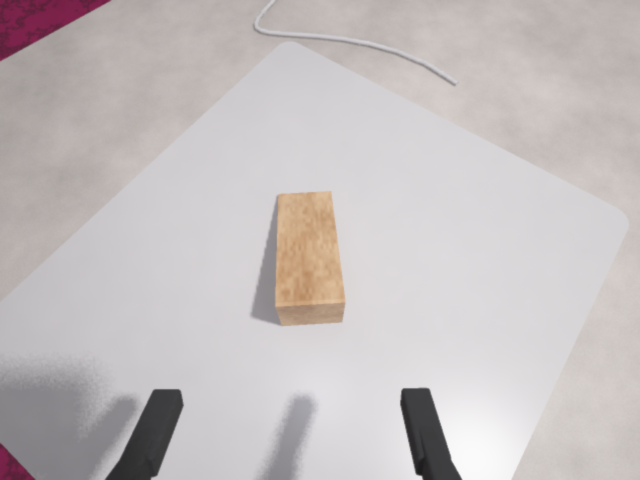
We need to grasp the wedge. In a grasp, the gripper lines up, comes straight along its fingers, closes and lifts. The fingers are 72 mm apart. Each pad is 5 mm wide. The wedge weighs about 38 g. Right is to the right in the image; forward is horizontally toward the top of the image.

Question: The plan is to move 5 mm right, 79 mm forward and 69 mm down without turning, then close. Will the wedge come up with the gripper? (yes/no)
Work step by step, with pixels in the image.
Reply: Open fingertips: [248, 259] and [378, 258]
Their height above the table: 23 mm
Way in: clear.
The fingers overlap it by 20 mm from their tips.
Width at the pads: 35 mm
Once gripped, the pads press on it about 5° from head-on.
Weight: about 38 g
Center of mass: [308, 265]
The pads can hold that.
Answer: yes

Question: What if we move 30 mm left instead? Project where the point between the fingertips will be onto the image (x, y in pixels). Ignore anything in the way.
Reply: [202, 396]

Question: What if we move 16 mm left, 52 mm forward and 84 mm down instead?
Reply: [276, 313]

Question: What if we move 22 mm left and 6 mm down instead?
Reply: [229, 398]

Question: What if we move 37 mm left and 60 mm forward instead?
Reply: [202, 233]
